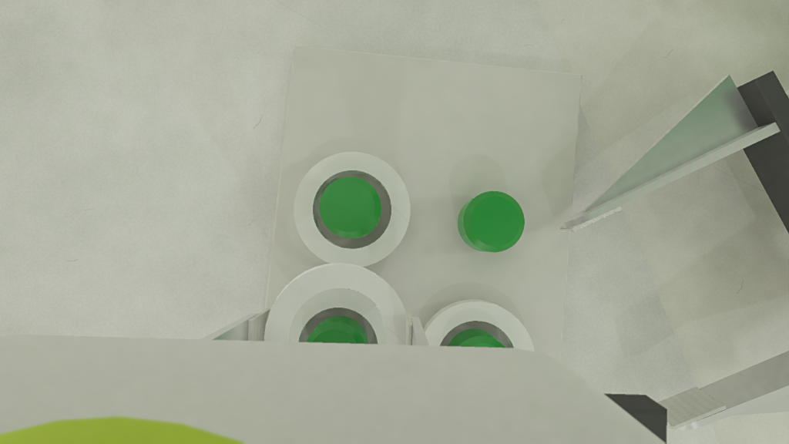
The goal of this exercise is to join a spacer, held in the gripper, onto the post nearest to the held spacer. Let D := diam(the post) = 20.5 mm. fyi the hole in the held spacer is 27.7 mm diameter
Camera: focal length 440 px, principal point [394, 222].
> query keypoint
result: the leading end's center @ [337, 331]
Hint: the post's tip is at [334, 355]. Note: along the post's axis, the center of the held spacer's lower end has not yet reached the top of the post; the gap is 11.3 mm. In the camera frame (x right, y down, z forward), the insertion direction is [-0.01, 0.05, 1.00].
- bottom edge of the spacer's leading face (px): [336, 400]
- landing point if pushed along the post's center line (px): [341, 324]
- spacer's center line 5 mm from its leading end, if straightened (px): [335, 334]
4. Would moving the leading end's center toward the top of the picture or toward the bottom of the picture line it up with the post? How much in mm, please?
9.7 mm down
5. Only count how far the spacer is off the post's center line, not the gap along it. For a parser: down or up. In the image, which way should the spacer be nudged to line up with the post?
down
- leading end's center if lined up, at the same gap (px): [329, 364]
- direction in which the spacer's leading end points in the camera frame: [-0.18, 0.00, 0.98]
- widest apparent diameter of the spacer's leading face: 141 px
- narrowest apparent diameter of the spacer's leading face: 134 px
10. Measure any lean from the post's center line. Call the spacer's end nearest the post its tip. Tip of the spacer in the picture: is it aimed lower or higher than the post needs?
higher
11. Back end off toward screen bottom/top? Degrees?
Toward screen bottom, 3°
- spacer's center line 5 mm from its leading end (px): [338, 335]
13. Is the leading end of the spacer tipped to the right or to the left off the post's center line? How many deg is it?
10 degrees left
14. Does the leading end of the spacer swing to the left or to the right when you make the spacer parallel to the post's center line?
right
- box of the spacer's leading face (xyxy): [266, 263, 404, 400]
